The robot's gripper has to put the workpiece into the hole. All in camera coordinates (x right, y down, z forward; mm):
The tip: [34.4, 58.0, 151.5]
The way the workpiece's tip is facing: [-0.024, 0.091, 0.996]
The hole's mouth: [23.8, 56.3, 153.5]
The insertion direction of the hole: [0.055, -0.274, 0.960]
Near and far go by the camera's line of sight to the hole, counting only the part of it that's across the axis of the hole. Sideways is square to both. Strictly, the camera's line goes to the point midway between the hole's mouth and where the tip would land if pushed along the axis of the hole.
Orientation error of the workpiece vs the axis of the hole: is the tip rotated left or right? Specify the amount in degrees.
9° left
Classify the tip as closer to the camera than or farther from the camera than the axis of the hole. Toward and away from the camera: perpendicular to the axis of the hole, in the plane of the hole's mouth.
Farther
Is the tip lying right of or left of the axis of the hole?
Right
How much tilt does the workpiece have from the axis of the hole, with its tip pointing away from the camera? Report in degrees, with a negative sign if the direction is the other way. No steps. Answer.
+20
